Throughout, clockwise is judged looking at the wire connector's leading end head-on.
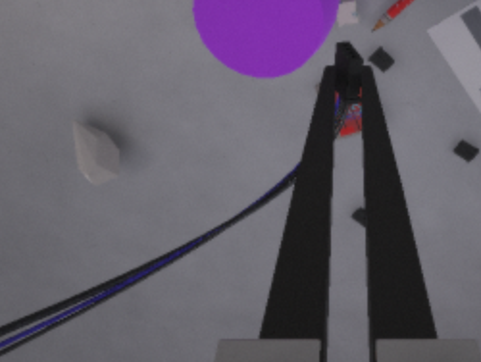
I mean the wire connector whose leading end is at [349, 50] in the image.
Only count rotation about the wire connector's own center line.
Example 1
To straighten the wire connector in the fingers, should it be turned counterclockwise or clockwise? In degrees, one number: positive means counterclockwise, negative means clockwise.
-21

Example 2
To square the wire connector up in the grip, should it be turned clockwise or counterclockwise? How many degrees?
21° clockwise

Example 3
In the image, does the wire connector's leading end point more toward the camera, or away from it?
toward
